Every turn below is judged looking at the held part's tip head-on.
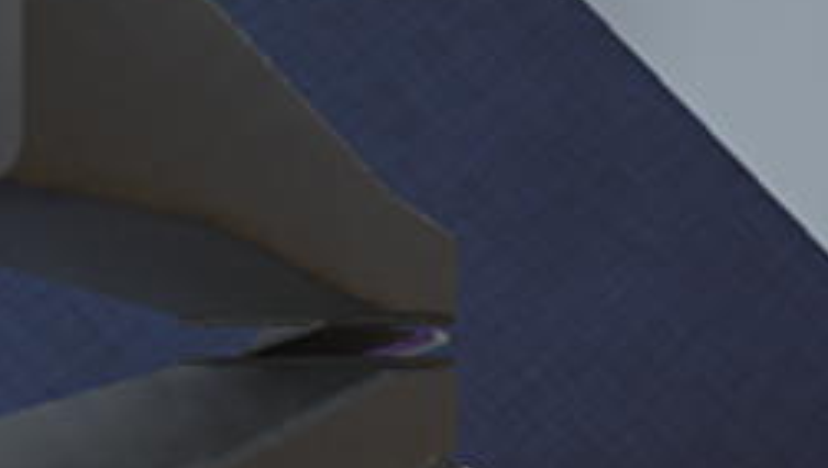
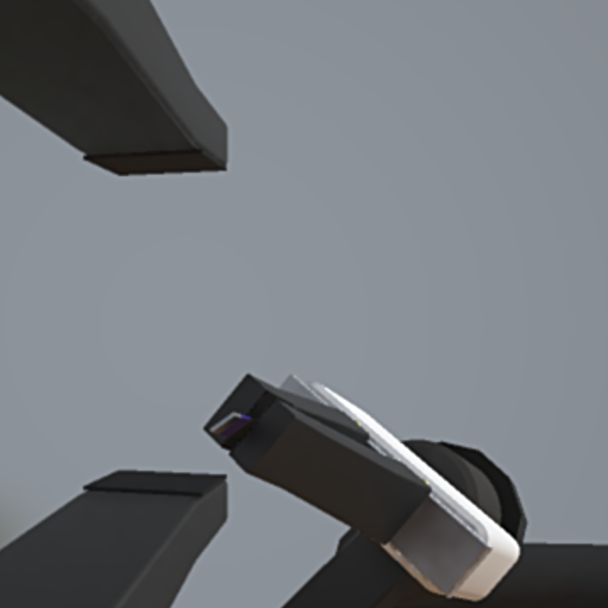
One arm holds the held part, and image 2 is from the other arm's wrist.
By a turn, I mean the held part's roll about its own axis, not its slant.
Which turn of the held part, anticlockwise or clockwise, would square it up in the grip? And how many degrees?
Anticlockwise, 18°
